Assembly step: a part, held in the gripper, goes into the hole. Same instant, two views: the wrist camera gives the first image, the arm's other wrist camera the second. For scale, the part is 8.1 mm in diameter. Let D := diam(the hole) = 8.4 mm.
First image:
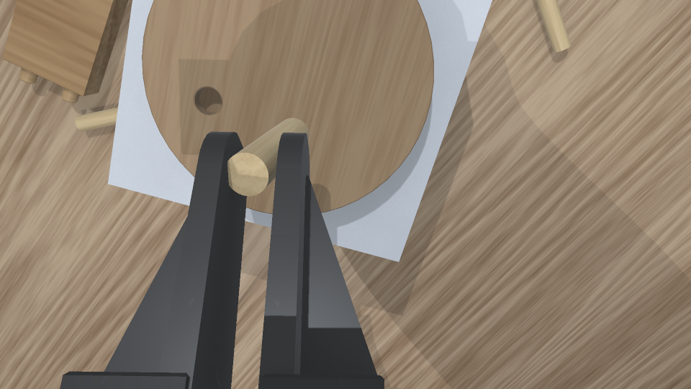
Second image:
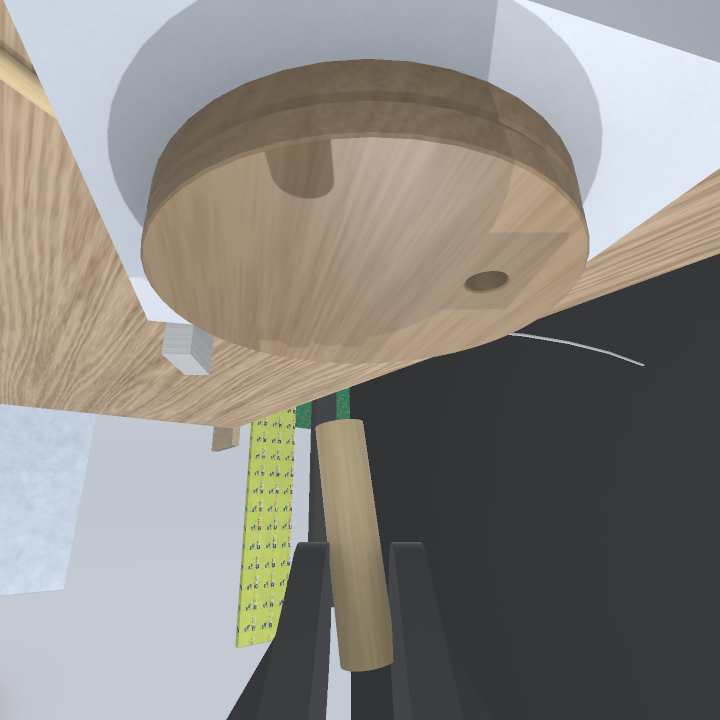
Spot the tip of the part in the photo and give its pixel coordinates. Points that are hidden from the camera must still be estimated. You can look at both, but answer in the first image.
[293, 134]

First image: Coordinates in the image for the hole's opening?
[207, 101]

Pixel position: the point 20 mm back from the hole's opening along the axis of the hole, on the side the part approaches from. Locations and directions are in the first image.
[186, 110]

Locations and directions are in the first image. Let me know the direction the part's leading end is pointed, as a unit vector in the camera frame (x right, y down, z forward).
[0.14, -0.33, 0.93]

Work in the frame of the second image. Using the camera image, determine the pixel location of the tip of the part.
[339, 425]

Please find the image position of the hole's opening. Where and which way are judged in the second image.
[486, 282]

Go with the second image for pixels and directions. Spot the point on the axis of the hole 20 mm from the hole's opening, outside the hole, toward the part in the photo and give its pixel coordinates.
[497, 377]

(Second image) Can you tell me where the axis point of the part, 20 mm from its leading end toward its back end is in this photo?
[355, 551]

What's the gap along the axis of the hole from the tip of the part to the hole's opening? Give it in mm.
29.3 mm

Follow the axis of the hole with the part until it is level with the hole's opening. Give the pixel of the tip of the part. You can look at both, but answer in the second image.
[339, 274]

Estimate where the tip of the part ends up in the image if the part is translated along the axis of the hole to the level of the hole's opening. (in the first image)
[304, 116]

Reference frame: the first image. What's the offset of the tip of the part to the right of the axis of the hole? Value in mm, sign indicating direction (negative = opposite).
29.3

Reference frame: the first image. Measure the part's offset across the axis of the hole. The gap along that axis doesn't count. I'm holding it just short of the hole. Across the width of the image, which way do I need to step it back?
To the left.

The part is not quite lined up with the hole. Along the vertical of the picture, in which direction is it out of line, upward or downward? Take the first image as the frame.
Downward

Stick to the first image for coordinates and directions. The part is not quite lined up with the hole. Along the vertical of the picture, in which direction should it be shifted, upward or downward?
Upward

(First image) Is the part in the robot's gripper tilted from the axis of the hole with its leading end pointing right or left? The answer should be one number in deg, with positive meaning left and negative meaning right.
-7.3

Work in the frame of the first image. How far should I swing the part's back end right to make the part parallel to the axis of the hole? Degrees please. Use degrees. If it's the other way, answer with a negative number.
7.3
